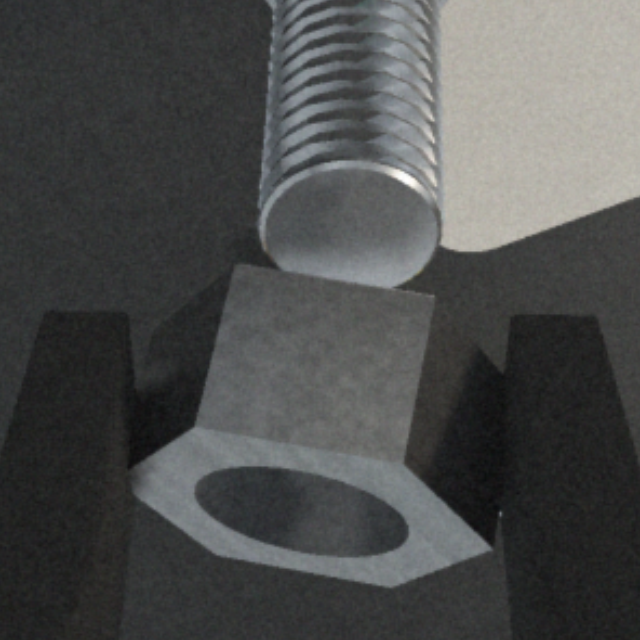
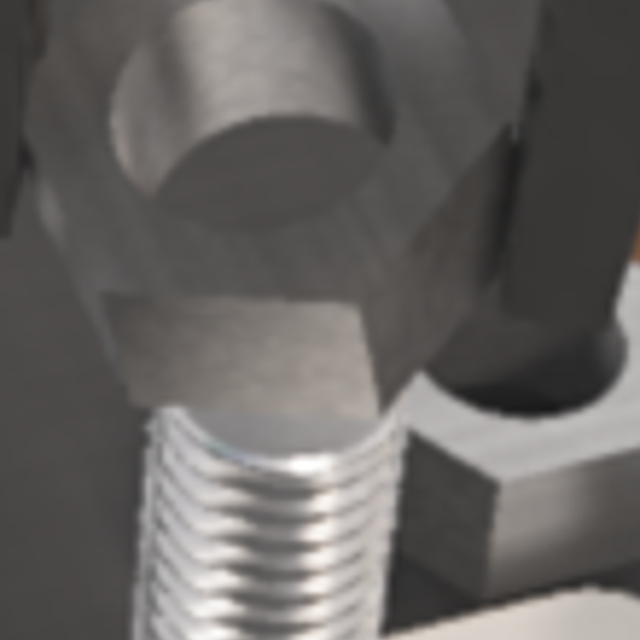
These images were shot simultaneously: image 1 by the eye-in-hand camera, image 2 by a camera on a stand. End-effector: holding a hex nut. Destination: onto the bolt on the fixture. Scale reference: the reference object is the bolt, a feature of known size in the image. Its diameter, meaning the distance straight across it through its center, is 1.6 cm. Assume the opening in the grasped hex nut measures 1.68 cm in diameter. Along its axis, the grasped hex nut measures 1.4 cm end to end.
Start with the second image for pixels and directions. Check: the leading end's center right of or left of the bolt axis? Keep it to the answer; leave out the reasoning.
left
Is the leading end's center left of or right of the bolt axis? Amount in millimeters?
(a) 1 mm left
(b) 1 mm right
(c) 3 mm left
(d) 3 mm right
a
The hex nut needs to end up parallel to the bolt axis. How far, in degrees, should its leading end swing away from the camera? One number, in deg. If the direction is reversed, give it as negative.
-15
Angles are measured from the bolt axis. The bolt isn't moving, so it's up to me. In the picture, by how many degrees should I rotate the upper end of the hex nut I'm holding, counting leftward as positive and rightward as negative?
-10°
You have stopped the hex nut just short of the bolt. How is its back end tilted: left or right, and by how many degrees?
Left, 10°
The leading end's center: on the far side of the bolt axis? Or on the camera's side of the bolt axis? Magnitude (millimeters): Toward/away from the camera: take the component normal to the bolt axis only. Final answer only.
camera's side, 1 mm
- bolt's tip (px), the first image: (350, 234)
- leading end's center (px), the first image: (334, 357)
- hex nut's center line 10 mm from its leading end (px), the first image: (310, 471)
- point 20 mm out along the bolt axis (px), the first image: (345, 415)
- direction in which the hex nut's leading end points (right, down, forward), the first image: [0.21, -0.90, 0.38]
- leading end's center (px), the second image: (281, 229)
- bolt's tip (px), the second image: (283, 375)
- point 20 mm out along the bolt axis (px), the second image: (308, 142)
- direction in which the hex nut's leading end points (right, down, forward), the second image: [0.22, 0.57, 0.79]
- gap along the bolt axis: 13 mm
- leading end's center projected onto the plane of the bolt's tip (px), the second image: (265, 382)
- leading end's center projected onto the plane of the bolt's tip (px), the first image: (338, 240)
